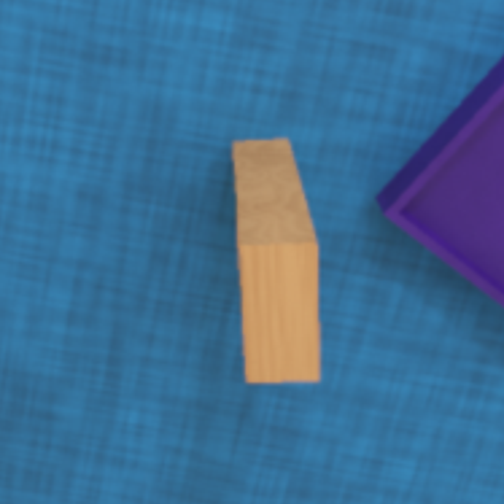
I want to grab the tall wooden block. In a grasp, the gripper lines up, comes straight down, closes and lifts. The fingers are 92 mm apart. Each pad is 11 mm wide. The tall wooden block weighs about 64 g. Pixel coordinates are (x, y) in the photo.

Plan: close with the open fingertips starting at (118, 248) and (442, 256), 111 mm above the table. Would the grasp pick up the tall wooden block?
No
